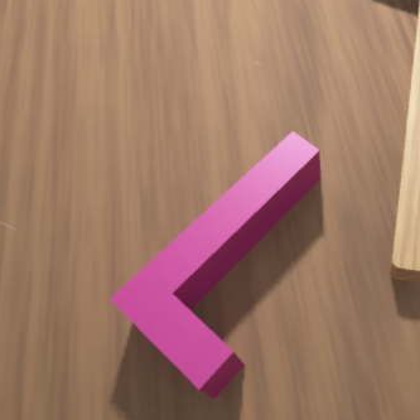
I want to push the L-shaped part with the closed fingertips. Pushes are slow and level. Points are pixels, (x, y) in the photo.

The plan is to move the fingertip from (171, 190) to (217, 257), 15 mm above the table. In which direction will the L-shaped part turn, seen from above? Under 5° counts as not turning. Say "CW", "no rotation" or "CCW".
no rotation
